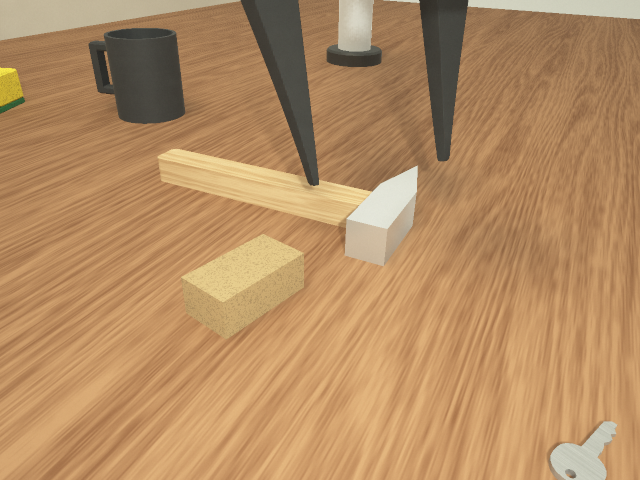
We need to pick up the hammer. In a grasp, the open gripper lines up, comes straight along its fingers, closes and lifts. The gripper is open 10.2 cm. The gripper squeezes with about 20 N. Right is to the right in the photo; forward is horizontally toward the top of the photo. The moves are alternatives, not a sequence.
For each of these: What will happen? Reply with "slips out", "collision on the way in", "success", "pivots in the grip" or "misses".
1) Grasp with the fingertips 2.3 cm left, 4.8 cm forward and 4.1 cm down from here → collision on the way in
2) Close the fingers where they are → misses
